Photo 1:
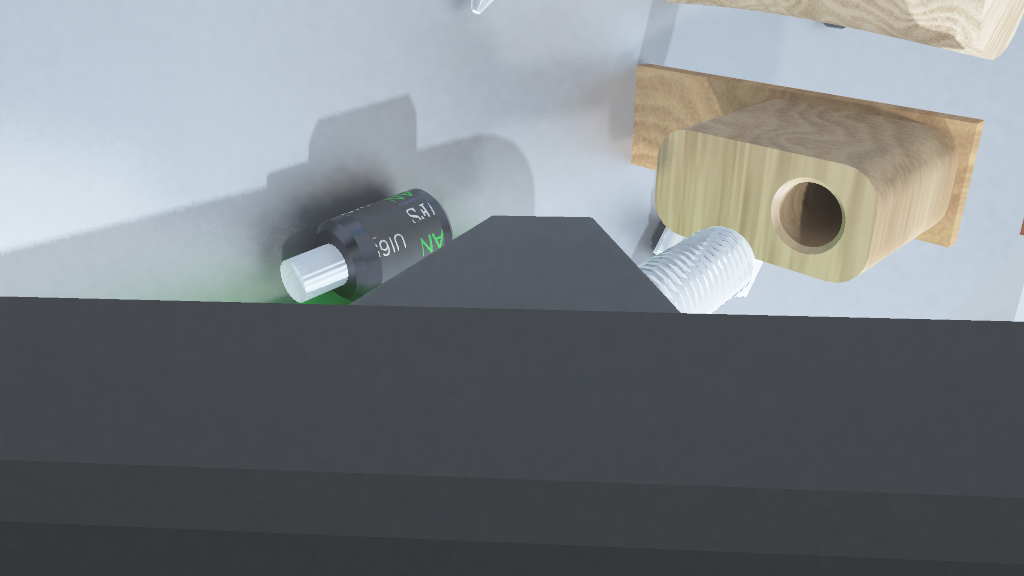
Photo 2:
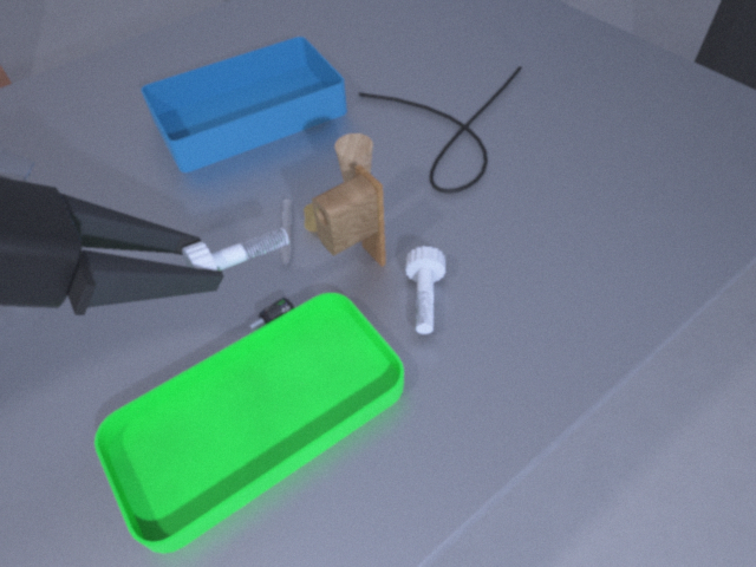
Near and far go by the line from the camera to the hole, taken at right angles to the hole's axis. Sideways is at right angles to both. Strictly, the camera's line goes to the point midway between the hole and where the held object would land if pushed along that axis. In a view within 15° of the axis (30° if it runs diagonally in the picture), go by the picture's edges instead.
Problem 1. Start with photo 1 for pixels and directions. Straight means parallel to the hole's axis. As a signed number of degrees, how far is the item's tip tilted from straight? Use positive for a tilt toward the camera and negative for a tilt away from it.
-7.7°
